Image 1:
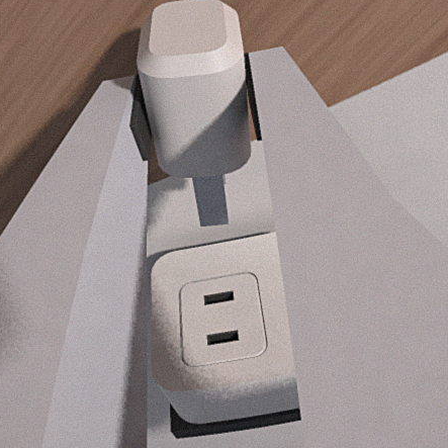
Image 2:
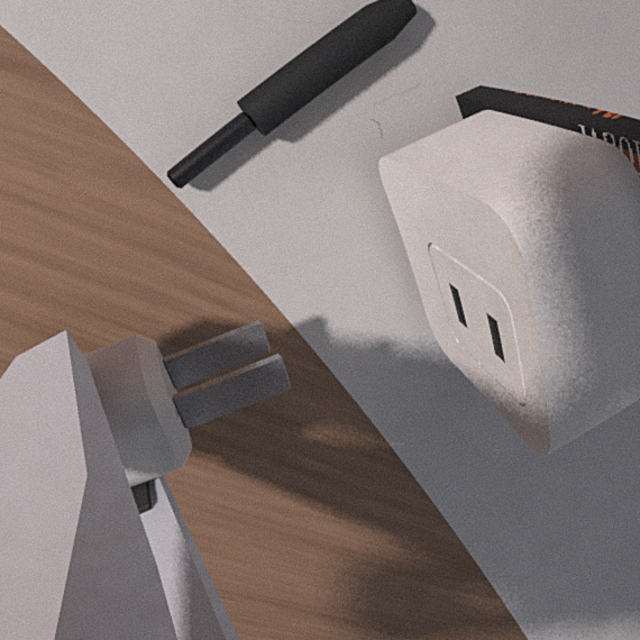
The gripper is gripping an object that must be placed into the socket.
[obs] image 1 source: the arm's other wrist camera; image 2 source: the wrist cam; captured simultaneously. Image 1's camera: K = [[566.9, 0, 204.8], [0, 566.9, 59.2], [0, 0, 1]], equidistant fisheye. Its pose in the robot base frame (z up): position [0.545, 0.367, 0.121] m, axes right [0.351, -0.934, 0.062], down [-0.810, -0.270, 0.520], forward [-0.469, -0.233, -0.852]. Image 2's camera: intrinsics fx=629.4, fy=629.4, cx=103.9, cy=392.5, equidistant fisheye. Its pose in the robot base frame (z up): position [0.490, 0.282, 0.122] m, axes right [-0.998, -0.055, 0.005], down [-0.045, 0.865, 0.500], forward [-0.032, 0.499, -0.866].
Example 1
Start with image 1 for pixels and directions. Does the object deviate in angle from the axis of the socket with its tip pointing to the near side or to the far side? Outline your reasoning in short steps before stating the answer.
Tip at [213, 203]
30 mm back along its center line: [198, 101]
If it were straight, that would be at [183, 101]
The difference has a component of 3.5 px to the near side
At about 2.91 px/mm, that's 3.5 / 2.91 = 1.2 mm
Its tail end leans asin(1.2 / 30) = 2° that way, so its tip points to the far side
=> Far side
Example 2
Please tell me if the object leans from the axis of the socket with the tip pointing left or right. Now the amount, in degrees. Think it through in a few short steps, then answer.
Tip at [213, 203]
30 mm back along its center line: [198, 101]
If it were straight, that would be at [183, 101]
The difference has a component of 14.6 px right
At about 5.04 px/mm, that's 14.6 / 5.04 = 2.9 mm
Its tail end leans asin(2.9 / 30) = 6° that way, so its tip points left
=> 6° left
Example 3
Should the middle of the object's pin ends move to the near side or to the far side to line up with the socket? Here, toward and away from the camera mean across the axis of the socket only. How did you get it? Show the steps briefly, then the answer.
Image 1: tip at [213, 203], socket at [220, 317]
Image 2: tip at [275, 352], socket at [476, 321]
Let g be the gap along the axis, d the offset away from image 1's camera, and s the offset to the right in image 1
s ≈ 7.3 mm
In image 1 it looks 25.3 mm out along the axis: 0.55 g + 0.84 d - 0.04 s = 25.3
In image 2 it looks 32.7 mm out along the axis: 0.94 g + 0.3 d - 0.14 s = 32.7
Solving: g = 33.1 mm, d = 8.8 mm
=> Near side
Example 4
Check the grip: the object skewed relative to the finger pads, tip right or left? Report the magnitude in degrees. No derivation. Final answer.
6° left
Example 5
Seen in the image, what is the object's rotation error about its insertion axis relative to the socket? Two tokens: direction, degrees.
clockwise 2
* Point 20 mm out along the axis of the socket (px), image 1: [204, 274]
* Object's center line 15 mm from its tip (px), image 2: [194, 384]
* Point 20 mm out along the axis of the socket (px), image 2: [373, 373]
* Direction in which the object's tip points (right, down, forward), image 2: [0.92, -0.36, -0.18]
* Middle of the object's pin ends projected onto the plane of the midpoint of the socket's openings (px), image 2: [440, 270]
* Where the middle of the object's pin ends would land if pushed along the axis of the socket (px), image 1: [237, 282]
